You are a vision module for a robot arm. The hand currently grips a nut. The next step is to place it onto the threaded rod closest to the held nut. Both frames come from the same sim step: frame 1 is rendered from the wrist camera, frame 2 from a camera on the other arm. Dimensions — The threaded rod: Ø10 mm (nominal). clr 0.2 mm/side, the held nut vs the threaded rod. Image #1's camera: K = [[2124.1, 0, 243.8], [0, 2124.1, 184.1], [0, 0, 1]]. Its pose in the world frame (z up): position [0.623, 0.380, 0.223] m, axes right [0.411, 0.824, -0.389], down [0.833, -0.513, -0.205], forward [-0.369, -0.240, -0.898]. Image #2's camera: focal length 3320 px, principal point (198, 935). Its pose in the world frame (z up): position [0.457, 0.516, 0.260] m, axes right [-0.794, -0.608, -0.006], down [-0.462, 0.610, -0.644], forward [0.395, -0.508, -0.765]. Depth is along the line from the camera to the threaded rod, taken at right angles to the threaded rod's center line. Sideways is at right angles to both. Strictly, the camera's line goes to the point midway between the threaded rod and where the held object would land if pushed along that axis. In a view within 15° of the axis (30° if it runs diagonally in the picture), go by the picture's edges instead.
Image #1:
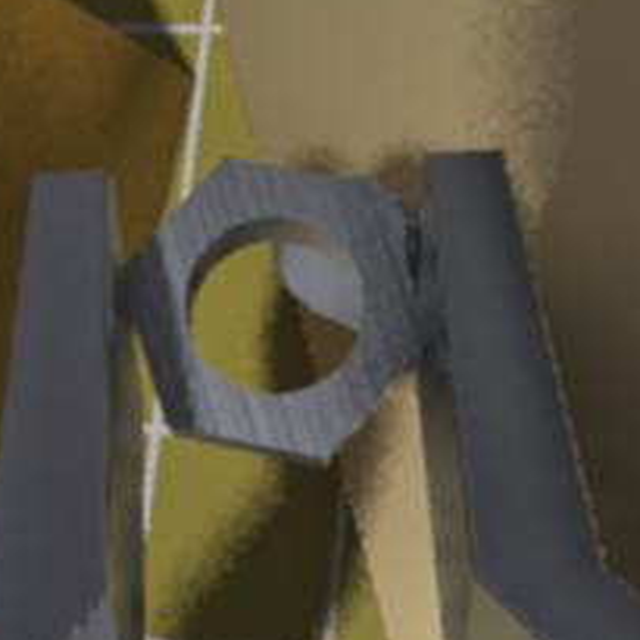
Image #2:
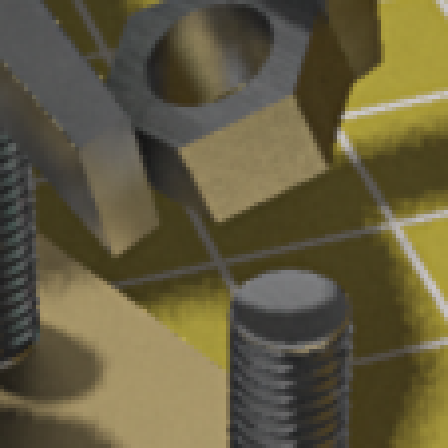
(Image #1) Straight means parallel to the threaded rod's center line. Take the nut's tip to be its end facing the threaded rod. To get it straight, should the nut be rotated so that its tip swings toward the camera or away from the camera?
Toward the camera

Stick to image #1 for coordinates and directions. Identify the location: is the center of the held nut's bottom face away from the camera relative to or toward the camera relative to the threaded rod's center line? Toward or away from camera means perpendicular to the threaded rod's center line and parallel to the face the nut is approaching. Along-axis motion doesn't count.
toward

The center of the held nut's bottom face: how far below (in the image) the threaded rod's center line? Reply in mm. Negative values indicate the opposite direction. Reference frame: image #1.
6

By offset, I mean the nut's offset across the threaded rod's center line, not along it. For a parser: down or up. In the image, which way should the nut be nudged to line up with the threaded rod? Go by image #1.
up

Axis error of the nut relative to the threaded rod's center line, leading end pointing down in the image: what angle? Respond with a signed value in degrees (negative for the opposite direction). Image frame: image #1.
8

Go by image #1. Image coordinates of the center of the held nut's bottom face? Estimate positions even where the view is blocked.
(275, 324)

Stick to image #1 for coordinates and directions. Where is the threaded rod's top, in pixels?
(337, 241)

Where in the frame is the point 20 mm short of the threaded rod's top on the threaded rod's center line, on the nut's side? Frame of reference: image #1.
(218, 180)

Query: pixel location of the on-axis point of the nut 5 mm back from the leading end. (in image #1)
(274, 313)

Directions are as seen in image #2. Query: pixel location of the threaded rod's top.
(290, 306)

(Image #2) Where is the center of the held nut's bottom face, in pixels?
(246, 132)

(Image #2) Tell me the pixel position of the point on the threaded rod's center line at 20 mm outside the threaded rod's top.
(294, 93)

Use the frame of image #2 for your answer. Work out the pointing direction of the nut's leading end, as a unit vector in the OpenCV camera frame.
[0.35, 0.49, 0.80]

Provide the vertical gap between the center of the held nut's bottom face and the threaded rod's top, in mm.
12 mm

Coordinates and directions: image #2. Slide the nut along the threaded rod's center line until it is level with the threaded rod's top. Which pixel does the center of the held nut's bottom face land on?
(246, 254)

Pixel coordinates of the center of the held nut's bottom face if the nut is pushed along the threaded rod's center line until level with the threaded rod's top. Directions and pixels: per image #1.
(341, 350)
